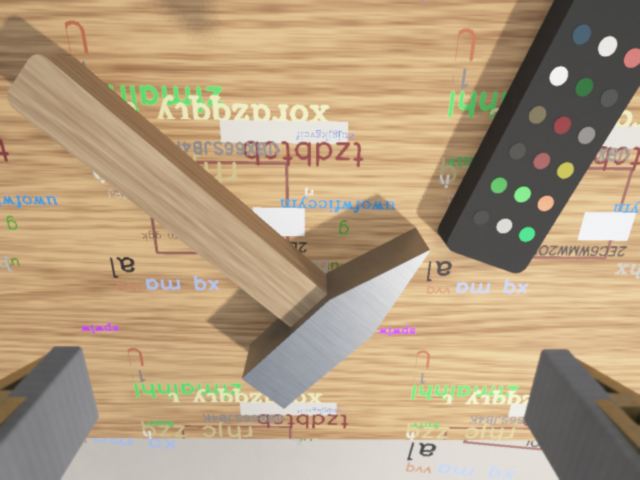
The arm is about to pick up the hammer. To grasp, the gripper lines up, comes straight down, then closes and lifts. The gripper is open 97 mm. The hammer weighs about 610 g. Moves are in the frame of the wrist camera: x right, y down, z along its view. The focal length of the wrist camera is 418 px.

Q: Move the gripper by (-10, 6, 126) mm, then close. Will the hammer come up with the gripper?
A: Yes

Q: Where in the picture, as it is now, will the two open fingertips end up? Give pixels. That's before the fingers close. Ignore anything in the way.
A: (204, 312) and (390, 313)
